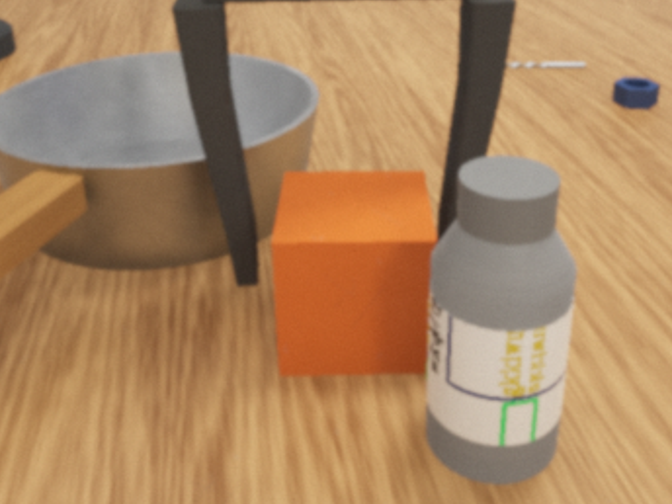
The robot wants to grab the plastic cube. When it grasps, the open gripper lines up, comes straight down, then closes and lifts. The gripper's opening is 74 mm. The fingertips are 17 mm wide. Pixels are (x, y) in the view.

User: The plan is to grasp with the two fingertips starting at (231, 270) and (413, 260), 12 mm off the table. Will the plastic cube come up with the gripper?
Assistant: No.
